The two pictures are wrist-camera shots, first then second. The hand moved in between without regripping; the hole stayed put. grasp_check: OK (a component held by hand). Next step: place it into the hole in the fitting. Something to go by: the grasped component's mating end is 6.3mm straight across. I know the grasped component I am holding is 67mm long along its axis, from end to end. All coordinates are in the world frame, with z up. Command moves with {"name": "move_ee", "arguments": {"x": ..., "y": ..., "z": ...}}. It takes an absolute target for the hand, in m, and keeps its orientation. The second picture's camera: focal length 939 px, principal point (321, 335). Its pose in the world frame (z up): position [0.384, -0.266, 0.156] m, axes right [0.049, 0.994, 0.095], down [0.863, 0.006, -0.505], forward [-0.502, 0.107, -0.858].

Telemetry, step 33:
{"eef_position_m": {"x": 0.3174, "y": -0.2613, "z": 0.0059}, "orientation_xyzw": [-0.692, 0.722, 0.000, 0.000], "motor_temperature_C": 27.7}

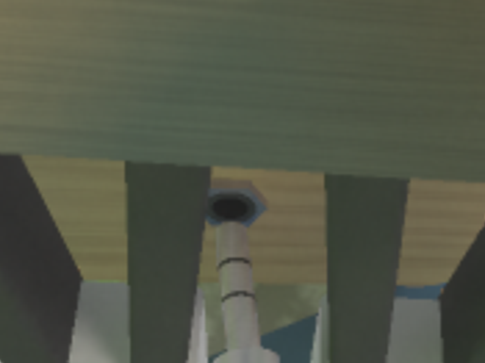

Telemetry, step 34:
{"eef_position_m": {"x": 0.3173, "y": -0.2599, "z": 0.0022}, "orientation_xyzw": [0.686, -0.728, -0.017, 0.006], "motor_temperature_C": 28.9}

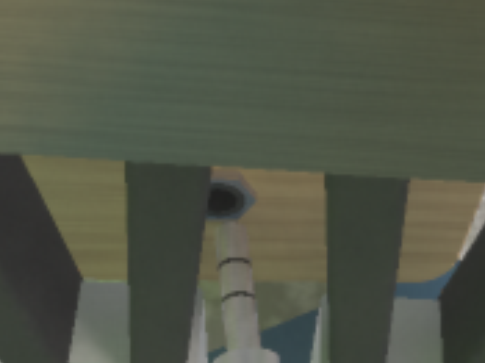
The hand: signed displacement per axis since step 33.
{"x": -0.0001, "y": 0.0014, "z": -0.0037}
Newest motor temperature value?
28.9 C
